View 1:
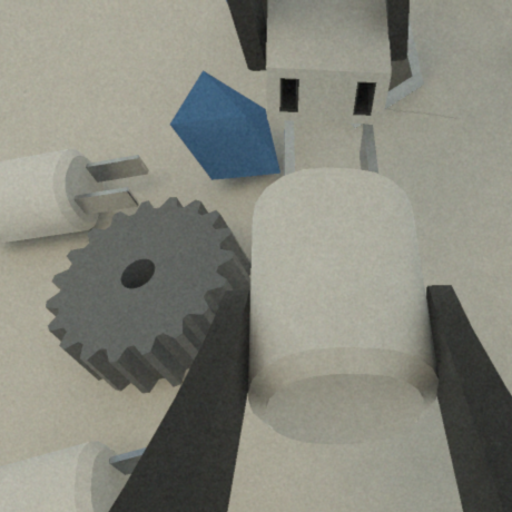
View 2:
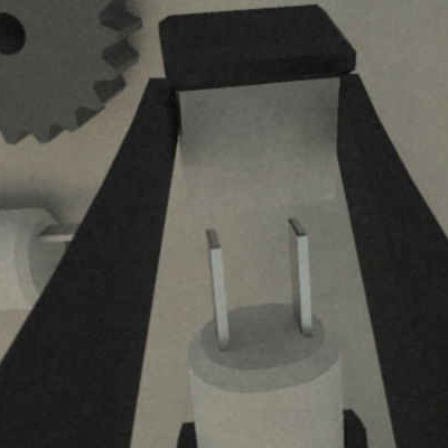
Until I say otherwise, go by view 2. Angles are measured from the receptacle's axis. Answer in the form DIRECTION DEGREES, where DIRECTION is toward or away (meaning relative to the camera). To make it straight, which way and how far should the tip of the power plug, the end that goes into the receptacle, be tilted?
toward 11
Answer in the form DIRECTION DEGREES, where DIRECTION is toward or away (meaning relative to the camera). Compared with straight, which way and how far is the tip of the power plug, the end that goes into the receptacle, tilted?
away 11
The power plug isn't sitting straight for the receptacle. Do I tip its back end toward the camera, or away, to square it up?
Away
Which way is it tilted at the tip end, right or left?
left
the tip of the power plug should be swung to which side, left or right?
right
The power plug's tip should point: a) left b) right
b
